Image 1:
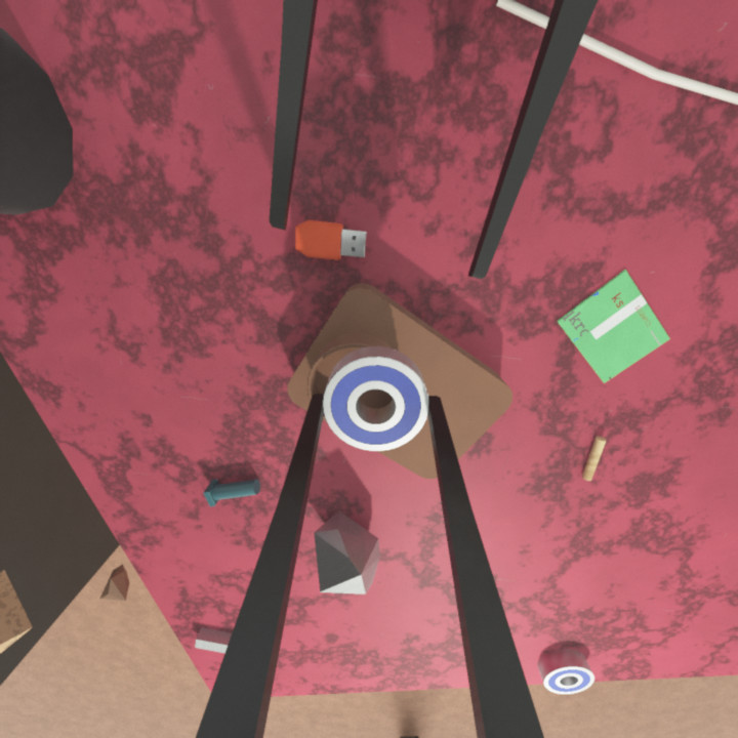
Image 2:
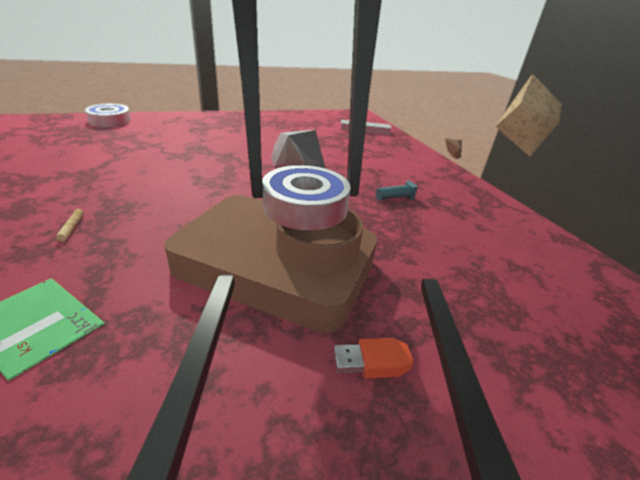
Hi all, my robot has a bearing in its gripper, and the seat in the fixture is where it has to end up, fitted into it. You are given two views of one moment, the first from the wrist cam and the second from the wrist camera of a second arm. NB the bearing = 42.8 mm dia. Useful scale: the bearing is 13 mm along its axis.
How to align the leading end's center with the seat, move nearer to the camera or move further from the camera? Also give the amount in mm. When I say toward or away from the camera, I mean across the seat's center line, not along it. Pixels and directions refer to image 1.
Further, 5.8 mm

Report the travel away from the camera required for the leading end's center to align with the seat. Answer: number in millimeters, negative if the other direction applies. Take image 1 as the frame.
+5.8

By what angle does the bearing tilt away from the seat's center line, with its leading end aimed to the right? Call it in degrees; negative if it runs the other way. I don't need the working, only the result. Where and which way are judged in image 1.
0

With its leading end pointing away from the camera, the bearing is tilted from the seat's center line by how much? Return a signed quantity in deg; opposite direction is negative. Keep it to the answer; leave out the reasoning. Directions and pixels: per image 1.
0
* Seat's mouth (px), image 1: (355, 390)
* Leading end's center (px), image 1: (376, 392)
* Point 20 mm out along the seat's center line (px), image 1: (352, 411)
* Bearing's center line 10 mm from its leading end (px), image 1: (375, 403)
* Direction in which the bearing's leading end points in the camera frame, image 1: [0.03, -0.38, 0.93]
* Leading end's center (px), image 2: (305, 207)
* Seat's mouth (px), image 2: (320, 221)
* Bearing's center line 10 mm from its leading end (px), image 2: (306, 189)
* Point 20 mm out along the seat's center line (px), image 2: (323, 187)
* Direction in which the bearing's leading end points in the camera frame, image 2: [-0.08, 0.81, 0.58]
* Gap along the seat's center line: 11.7 mm
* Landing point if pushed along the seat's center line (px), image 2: (304, 226)
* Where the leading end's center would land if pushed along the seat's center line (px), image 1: (376, 381)
